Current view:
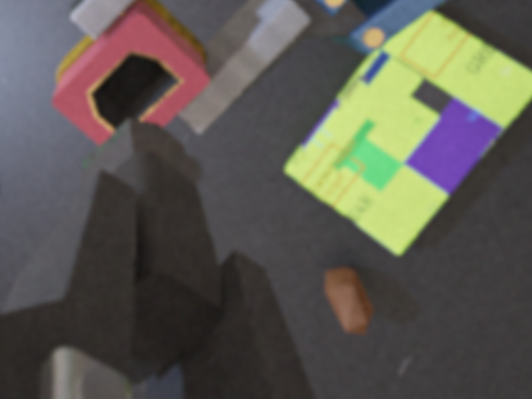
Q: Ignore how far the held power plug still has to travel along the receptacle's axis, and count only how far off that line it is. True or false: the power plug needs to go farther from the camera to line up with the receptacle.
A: False

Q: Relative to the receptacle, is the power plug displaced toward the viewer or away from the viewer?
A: Away from the viewer

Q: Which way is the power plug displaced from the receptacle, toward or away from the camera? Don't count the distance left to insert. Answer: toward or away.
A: away

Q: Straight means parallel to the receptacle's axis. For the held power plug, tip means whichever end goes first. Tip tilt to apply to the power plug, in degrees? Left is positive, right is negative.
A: -4.7°

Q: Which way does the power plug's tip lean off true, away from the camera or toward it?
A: Toward
